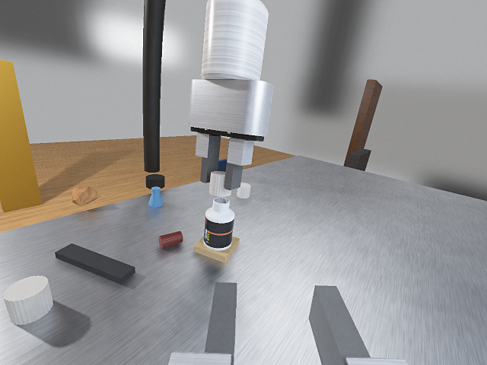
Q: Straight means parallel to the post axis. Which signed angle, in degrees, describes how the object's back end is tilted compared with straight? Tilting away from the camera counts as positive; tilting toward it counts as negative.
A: +6°

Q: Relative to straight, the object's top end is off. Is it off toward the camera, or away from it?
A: away

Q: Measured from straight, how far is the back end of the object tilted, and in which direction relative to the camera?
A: 6°, away from the camera

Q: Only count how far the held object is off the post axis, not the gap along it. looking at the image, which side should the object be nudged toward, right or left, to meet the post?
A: right

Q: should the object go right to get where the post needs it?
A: yes

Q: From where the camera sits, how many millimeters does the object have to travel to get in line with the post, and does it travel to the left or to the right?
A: 2.8 mm, to the right
